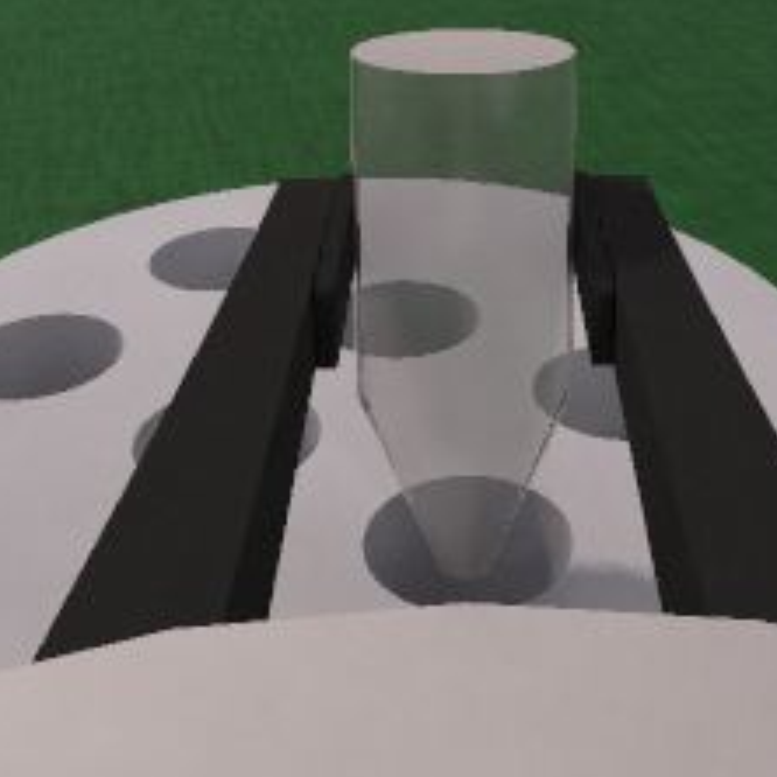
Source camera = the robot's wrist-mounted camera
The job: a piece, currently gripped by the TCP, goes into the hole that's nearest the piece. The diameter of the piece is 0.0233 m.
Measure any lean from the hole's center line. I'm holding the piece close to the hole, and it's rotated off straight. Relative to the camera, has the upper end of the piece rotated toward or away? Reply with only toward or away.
away
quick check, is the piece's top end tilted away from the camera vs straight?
yes
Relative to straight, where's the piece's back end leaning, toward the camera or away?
It's leaning away from the camera.
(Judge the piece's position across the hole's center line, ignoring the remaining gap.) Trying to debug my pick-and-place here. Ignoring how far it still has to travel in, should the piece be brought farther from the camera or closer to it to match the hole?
Farther
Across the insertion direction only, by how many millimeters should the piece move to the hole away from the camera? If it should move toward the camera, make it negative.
+6.9 mm
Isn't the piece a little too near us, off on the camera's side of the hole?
Yes
